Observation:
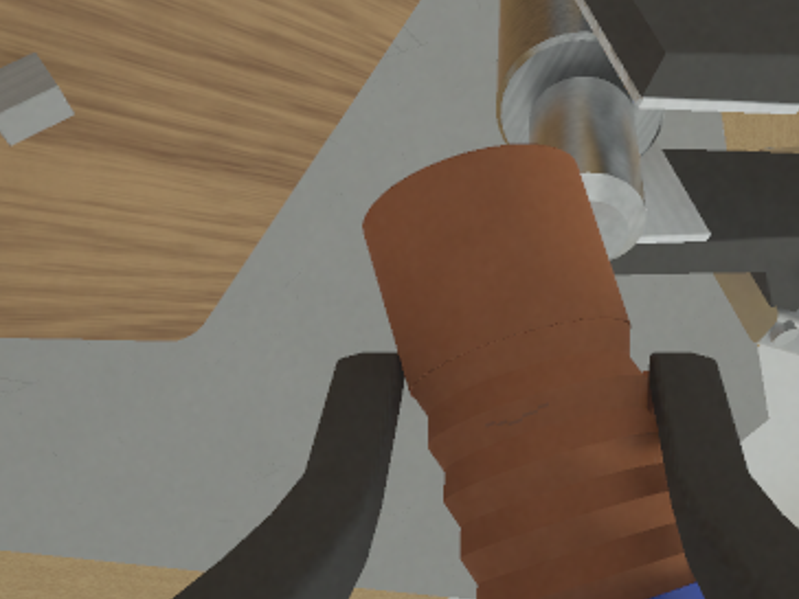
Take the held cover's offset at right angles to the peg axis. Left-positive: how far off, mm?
11.7 mm
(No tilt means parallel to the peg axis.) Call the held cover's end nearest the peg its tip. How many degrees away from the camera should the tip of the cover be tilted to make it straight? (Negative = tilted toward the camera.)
29.4°
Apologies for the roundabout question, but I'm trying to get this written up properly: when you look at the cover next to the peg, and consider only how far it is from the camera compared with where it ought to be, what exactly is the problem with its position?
It's too close to the camera
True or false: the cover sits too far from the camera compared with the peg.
False
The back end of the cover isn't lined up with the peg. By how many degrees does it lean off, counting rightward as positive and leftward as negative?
+16.7°
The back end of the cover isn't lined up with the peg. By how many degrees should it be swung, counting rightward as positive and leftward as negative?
-16.7°
